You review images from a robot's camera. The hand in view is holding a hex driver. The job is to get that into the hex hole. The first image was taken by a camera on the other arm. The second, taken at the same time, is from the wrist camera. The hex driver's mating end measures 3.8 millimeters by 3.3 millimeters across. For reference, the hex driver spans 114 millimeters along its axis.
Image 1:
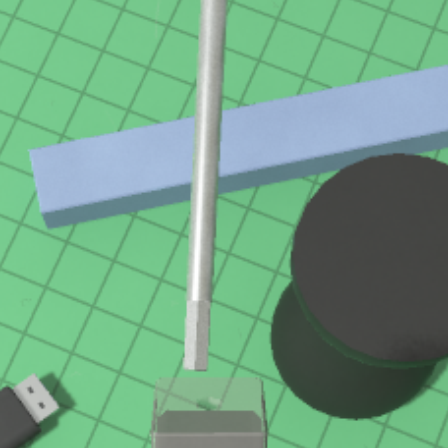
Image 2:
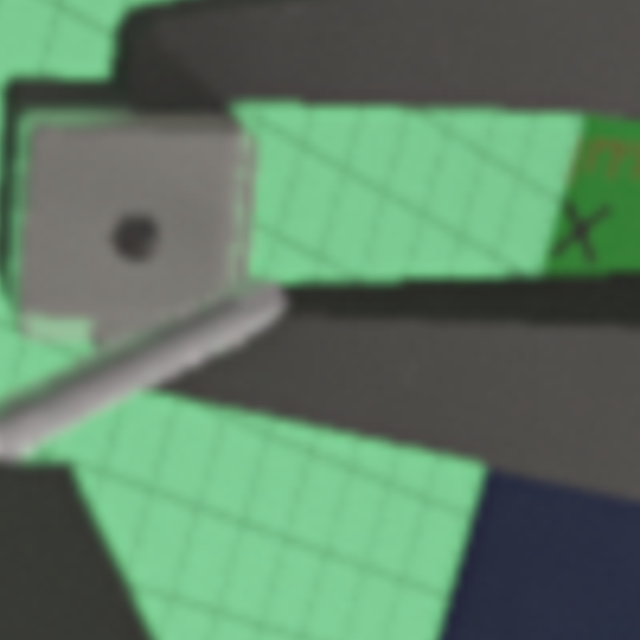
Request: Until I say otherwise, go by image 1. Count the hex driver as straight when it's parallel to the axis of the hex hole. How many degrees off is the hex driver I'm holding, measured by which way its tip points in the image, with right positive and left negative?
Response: -3°
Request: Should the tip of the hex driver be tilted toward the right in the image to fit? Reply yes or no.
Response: yes
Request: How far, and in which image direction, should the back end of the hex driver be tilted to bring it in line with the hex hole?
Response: 3° to the left
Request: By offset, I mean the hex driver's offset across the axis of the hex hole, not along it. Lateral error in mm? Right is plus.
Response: -2.0 mm
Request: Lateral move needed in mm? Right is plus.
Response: 2.0 mm
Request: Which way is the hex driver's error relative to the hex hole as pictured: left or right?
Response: Left
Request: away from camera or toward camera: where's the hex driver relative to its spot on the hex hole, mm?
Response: toward camera, 8.3 mm
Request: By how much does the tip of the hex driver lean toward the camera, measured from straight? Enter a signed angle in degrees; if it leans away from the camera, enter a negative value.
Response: 28°
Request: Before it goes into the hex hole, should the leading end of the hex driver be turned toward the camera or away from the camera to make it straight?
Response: away
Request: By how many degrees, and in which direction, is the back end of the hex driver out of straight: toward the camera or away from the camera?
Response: 28°, away from the camera
